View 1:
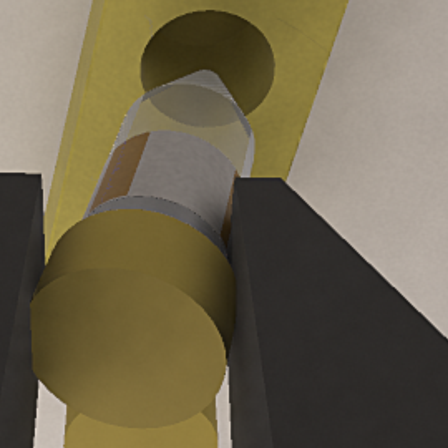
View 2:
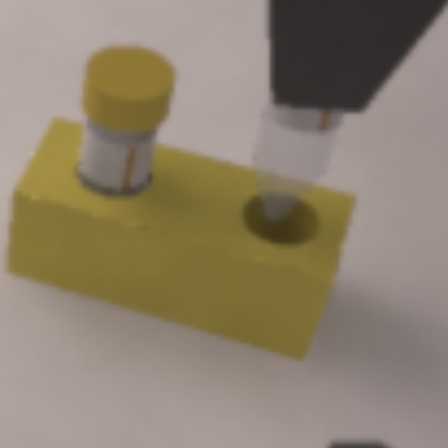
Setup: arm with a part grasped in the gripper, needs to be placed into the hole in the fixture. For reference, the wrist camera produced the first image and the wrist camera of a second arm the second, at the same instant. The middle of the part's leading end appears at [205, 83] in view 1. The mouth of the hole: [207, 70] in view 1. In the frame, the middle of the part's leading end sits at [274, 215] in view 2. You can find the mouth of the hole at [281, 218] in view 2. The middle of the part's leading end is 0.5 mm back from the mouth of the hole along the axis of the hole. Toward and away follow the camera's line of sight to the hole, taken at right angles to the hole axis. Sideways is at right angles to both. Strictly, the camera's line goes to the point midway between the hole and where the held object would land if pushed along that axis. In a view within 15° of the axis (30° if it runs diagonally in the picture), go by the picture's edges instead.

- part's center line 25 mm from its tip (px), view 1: [173, 189]
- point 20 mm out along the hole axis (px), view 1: [214, 155]
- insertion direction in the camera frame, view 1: [0.00, -0.51, 0.86]
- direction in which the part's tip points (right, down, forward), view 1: [0.19, -0.48, 0.85]
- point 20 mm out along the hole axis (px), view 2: [302, 151]
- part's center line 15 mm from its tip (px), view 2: [290, 157]
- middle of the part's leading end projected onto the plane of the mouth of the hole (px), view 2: [273, 217]
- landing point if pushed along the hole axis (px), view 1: [205, 81]

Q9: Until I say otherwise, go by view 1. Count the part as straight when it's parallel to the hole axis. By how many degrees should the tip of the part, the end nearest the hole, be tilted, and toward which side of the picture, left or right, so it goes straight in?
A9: 11° to the left

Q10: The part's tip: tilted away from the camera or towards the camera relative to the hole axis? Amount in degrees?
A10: 2° away

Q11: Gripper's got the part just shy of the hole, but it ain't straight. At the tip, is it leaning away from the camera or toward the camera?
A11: Away

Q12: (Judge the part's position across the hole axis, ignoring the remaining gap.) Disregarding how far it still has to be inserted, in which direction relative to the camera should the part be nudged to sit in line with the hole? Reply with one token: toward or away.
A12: toward

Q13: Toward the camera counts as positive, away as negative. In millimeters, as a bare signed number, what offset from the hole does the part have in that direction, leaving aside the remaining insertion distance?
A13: -1.7

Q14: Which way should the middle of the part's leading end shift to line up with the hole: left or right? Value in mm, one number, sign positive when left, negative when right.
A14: -0.4
